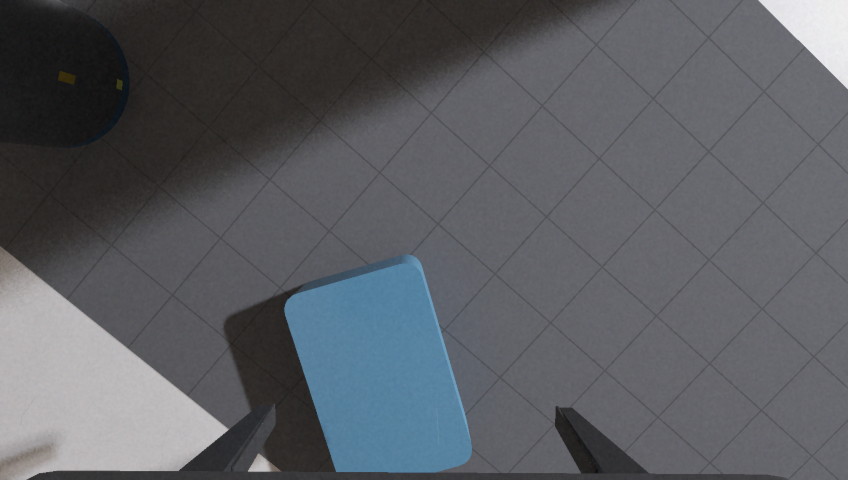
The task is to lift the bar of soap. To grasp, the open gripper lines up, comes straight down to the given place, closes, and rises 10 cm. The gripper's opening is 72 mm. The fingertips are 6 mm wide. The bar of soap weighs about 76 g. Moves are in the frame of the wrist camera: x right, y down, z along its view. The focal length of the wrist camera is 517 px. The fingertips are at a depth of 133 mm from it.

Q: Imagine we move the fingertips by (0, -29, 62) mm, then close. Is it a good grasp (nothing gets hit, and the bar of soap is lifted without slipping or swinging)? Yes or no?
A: No
